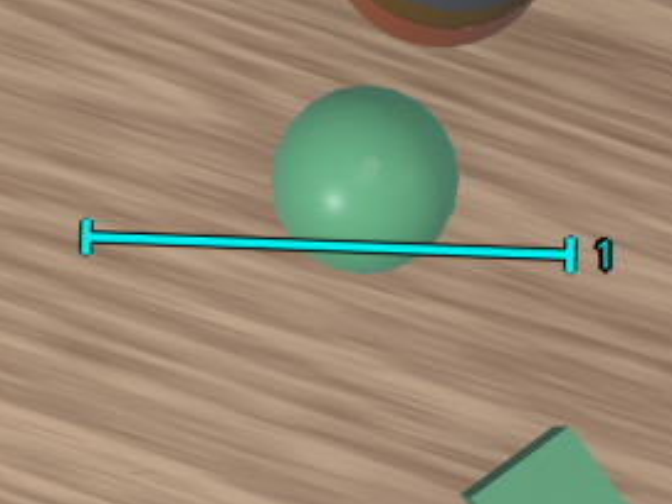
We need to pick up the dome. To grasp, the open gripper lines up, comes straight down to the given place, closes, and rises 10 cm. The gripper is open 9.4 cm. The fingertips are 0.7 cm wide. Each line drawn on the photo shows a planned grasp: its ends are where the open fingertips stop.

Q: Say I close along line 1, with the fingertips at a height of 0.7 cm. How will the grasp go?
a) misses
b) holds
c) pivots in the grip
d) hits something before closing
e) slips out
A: e
